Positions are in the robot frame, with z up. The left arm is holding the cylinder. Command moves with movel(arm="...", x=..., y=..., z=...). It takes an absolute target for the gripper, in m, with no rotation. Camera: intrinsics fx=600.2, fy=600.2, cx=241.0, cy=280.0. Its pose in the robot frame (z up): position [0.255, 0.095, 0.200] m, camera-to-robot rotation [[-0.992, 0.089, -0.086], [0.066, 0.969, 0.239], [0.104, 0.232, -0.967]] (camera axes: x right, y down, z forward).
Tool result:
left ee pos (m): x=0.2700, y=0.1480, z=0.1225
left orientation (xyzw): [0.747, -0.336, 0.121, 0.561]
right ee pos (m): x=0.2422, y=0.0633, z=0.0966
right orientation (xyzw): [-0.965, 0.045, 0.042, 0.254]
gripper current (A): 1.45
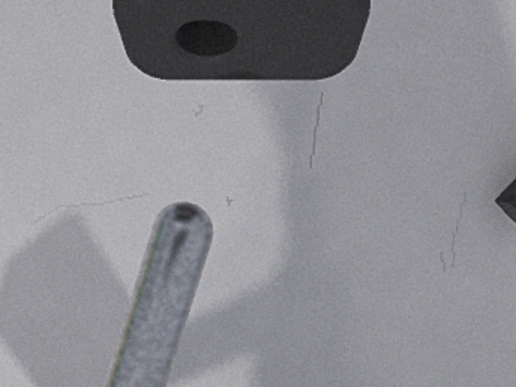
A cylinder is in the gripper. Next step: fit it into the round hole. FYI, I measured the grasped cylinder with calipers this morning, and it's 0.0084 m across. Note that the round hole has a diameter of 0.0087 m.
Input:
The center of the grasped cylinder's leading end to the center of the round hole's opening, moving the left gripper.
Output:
movel(arm="left", x=0.2660, y=0.1267, z=0.1161)
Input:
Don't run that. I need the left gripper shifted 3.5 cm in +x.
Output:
movel(arm="left", x=0.3050, y=0.1480, z=0.1225)
